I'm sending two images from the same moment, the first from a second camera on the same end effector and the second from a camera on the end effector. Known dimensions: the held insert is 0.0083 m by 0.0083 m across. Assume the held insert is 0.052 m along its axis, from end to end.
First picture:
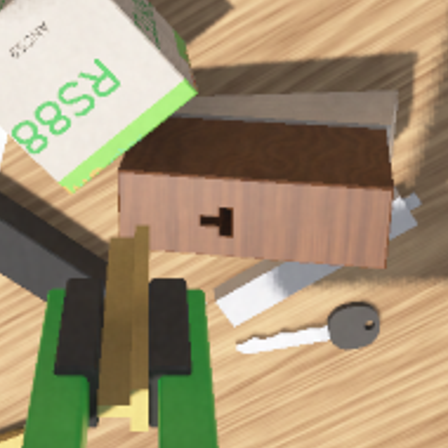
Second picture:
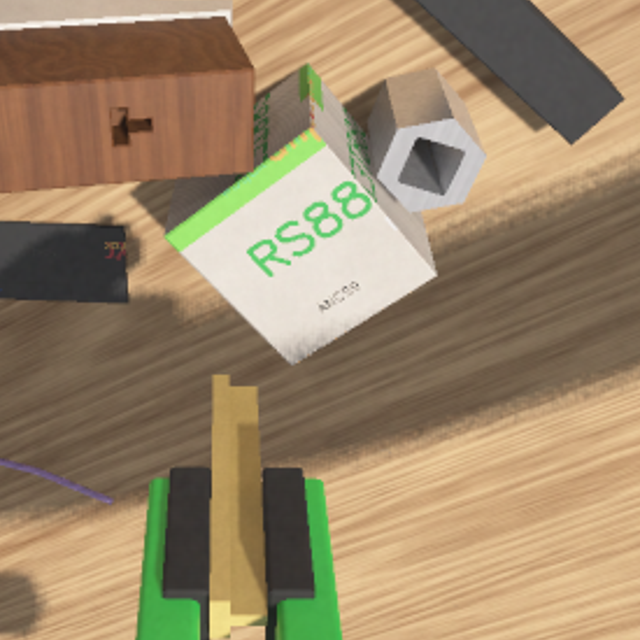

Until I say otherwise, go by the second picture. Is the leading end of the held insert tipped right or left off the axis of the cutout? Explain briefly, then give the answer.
Leading end at x=235, y=391
50 mm back along its center line: x=238, y=607
If it were straight, that would be at x=294, y=603
The difference has a component of 55.5 px left
At about 6.8 px/mm, that's 55.5 / 6.8 = 8.2 mm
Its back end leans asin(8.2 / 50) = 9° that way, so its leading end points right
Answer: Right

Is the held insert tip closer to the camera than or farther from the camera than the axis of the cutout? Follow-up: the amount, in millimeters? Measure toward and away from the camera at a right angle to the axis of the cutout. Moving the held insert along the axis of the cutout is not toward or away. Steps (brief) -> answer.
The second picture: leading end at x=235, y=391, cutout at x=132, y=127
The first picture: leading end at x=129, y=242, cutout at x=216, y=221
Let g be the gap along the axis, d the offset away from the second picture's camera, and s the offset to the right in the second picture
s ≈ 7.1 mm
In the second picture it looks 52.2 mm out along the axis: 0.4 g + 0.92 d - 0.04 s = 52.2
In the first picture it looks 8.1 mm out along the axis: 0.5 g - 0.81 d + 0.29 s = 8.1
Solving: g = 61.3 mm, d = 30.4 mm
Answer: Farther, 30.4 mm

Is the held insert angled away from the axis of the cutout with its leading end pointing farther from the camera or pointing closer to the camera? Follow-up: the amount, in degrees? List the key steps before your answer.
If it were straight, the held insert would be seen about 40° from end-on
It's seen about 39° from end-on
Its back end leans 40 - 39 = 1° closer to the camera, so its leading end points farther from the camera
Answer: Farther, 1°
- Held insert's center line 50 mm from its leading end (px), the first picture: x=123, y=401
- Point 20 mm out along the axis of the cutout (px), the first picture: x=208, y=259
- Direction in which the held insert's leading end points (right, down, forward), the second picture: [0.00, -0.56, 0.83]
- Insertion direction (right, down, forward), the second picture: [-0.17, -0.56, 0.81]
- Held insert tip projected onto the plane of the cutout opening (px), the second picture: x=190, y=234
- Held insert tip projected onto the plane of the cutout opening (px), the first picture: x=172, y=125
